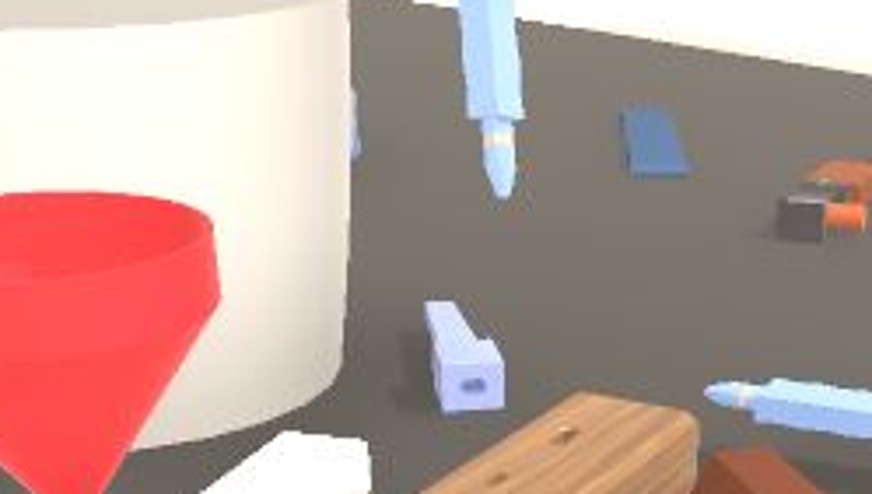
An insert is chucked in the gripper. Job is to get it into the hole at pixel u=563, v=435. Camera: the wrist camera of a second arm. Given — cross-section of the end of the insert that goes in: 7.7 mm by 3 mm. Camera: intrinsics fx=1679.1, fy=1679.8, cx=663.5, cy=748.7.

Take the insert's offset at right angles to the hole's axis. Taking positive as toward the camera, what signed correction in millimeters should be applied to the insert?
+9.6 mm
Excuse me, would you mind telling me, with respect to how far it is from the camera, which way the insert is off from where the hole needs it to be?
Too far from the camera
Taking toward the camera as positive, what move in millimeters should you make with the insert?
9.6 mm
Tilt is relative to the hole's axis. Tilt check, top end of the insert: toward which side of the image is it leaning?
Left
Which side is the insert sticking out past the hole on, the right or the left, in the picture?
left
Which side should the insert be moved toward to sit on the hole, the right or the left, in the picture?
right
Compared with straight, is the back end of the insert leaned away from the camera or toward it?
Away from the camera
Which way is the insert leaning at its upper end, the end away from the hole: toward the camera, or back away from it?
Back away from it
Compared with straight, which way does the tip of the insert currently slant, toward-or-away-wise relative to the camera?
Toward the camera
